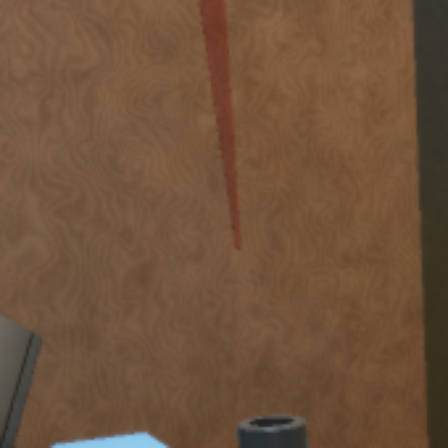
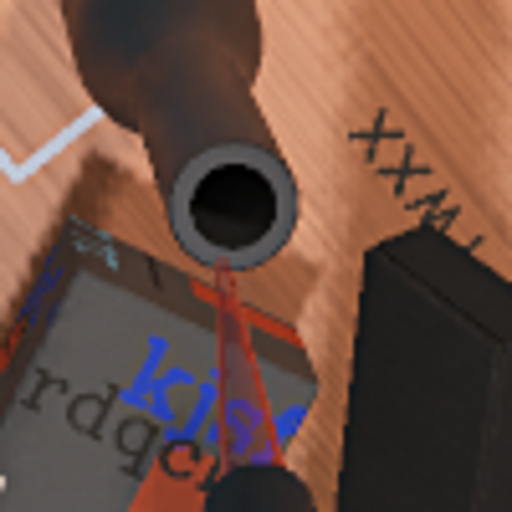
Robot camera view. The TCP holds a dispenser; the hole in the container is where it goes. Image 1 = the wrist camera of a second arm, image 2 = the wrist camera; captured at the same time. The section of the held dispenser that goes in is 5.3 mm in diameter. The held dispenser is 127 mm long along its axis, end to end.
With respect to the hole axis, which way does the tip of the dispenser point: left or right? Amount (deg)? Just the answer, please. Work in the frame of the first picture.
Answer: 2.2 degrees right
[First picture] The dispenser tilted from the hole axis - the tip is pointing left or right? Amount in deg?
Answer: 2.2 degrees right
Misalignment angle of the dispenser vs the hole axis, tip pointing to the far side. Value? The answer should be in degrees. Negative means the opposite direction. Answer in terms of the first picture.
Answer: 4.7
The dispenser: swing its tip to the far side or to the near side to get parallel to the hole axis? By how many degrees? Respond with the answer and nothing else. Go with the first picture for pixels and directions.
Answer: 4.7 degrees to the near side
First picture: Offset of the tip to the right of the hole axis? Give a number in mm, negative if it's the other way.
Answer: -4
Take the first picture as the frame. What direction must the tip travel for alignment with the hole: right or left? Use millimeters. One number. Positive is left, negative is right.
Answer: -4
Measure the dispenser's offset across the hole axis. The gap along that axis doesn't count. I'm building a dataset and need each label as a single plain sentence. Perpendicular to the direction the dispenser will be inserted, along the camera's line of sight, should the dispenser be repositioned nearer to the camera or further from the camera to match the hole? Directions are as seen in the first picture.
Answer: It should be repositioned nearer to the camera.
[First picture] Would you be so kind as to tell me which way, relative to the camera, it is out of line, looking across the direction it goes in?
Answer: Away from the camera
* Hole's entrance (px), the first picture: [271, 421]
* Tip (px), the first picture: [238, 249]
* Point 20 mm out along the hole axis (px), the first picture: [264, 306]
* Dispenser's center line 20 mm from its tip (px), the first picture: [225, 128]
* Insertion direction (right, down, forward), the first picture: [0.07, 0.97, 0.21]
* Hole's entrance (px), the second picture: [233, 206]
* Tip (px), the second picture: [222, 262]
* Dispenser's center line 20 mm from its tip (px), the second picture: [234, 346]
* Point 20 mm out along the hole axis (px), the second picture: [255, 260]
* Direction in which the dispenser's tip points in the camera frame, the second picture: [-0.06, -0.45, 0.89]
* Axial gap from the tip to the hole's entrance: 30 mm
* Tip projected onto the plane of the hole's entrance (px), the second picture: [193, 181]
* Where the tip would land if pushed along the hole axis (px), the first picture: [250, 420]
